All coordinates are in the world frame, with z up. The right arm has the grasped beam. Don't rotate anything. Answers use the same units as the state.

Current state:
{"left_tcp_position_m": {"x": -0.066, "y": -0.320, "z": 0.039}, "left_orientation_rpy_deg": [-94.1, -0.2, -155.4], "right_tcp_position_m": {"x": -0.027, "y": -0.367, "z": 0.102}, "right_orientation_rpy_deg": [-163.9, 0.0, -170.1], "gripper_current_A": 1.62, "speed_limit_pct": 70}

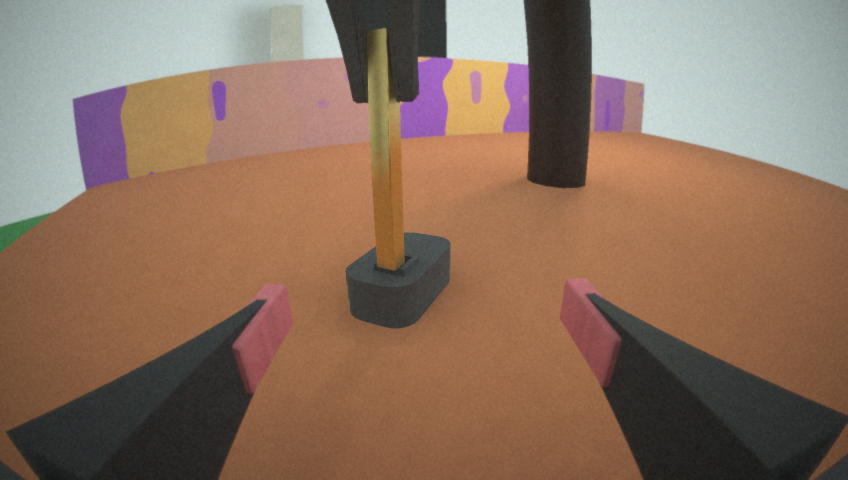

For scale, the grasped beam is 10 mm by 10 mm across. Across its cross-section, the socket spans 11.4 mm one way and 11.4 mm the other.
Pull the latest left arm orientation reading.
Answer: [-94.1, -0.2, -155.4]
